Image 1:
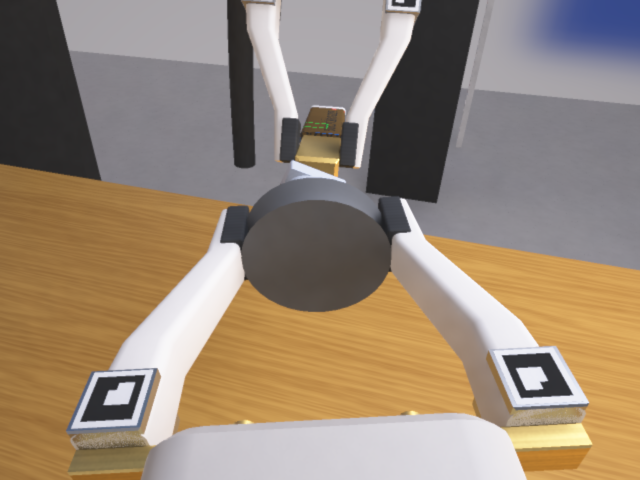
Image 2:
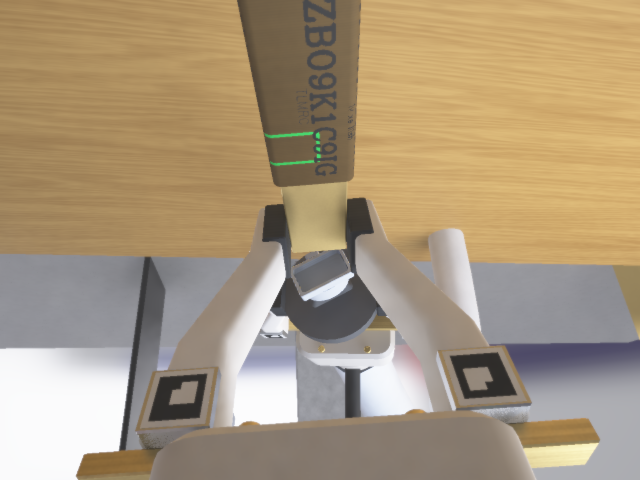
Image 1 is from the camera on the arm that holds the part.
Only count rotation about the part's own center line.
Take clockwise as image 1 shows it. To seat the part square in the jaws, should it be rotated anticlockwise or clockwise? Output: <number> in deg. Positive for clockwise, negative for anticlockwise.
-27

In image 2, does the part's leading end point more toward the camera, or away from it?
Toward

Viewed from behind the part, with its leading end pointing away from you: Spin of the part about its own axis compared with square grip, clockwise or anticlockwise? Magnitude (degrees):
Clockwise, 27°
